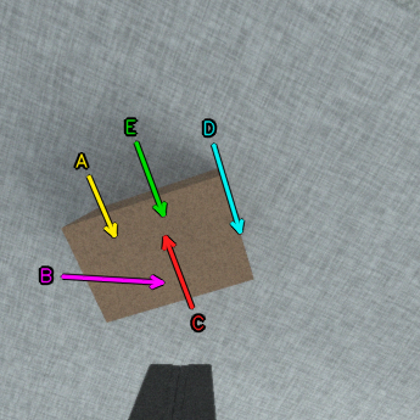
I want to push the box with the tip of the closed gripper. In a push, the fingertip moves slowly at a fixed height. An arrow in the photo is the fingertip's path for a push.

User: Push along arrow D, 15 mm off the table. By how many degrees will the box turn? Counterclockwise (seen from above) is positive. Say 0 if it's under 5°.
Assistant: -43

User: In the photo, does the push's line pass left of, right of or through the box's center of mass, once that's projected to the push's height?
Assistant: Right of it

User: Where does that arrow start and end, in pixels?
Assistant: From [213, 145] to [239, 231]
